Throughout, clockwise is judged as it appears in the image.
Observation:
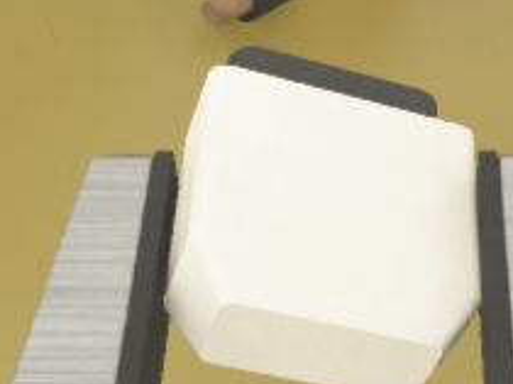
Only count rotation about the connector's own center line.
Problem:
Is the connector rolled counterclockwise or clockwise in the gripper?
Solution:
Clockwise
